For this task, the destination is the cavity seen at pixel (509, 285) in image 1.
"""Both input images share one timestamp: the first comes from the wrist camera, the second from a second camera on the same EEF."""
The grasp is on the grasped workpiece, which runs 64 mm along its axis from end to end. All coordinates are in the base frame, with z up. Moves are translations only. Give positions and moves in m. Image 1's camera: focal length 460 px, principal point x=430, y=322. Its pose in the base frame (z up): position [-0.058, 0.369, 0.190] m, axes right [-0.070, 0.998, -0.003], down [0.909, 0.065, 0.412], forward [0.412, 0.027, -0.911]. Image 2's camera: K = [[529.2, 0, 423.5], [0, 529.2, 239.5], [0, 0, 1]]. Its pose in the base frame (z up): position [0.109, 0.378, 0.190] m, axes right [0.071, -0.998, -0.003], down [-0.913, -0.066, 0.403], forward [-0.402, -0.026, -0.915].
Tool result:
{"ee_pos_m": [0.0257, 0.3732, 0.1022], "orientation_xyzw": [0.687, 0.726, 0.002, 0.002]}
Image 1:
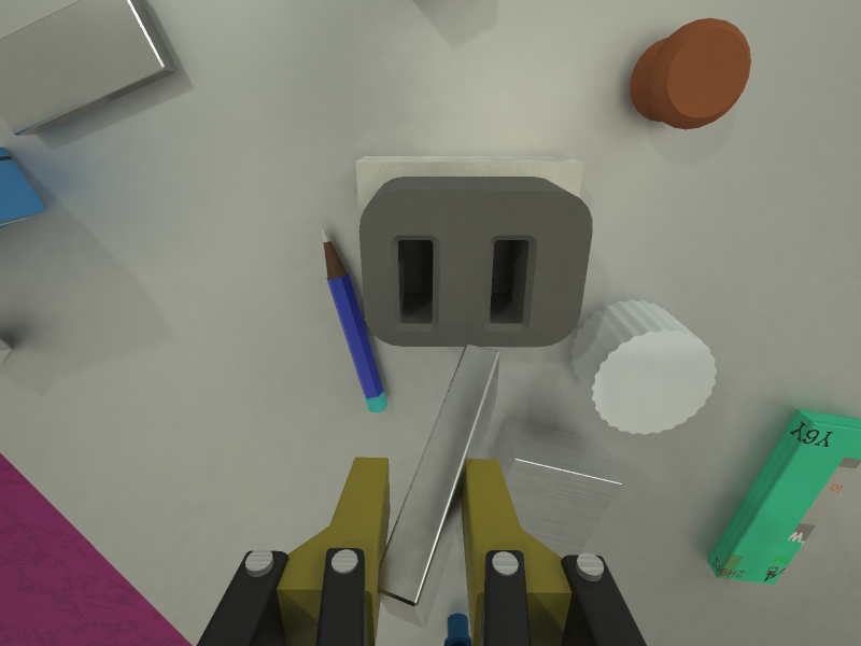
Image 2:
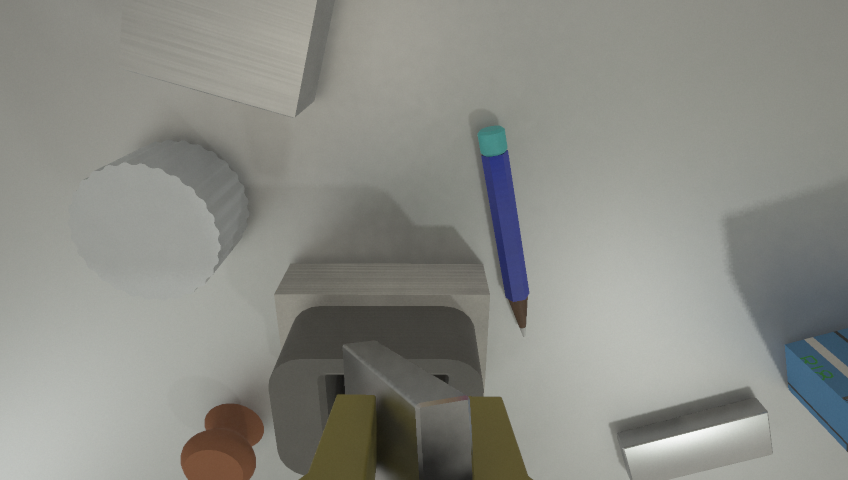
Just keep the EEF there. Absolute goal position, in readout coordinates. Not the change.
[0.0257, 0.3732, 0.1022]
